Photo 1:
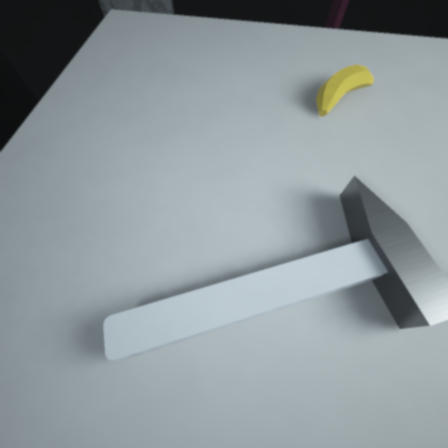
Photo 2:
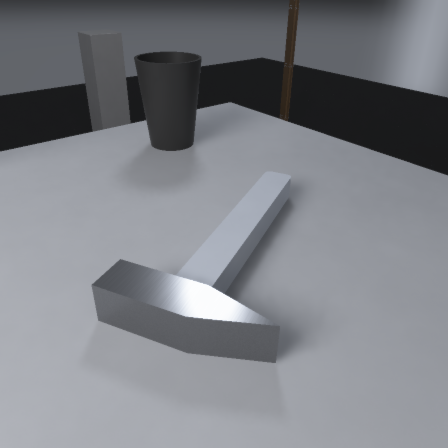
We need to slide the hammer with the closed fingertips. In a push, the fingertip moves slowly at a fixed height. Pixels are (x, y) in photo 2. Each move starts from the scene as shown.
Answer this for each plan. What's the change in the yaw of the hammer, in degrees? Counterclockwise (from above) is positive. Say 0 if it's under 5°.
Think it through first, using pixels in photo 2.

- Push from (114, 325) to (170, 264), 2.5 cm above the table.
Center of mass: (180, 299)
Looking along the push, its line passes 1.9 cm left of the center of mass.
Pushing on the left turns it clockwise.
Answer: -38

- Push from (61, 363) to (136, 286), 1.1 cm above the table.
Center of mass: (180, 299)
Looking along the push, its line passes 3.8 cm left of the center of mass.
Pushing on the left turns it clockwise.
Answer: -33

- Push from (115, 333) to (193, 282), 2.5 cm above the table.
Center of mass: (180, 299)
Looking along the push, its line passes 0.2 cm right of the center of mass.
That leaves almost no lever to turn it.
Answer: 0

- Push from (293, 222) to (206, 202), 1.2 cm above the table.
Center of mass: (180, 299)
Looking along the push, its line passes 13.8 cm right of the center of mass.
Pushing on the right turns it counterclockwise.
Answer: 27

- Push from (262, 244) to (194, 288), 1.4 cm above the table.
Center of mass: (180, 299)
Looking along the push, its line passes 0.2 cm right of the center of mass.
The fingertip meets that side 71° from head-on, so it slides along it, and the force ends up right of the center of mass.
That turns it counterclockwise.
Answer: 22
